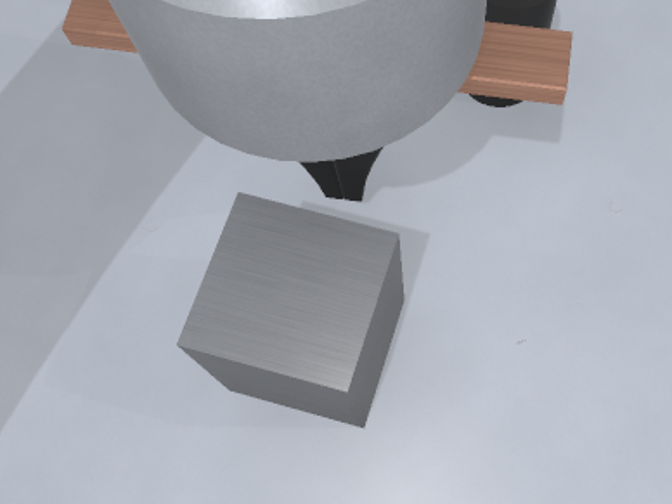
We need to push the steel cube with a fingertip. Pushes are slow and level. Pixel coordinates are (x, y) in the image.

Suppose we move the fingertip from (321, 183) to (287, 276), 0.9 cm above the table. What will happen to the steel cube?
It slides, and turns counterclockwise by about 10° (seen from above).
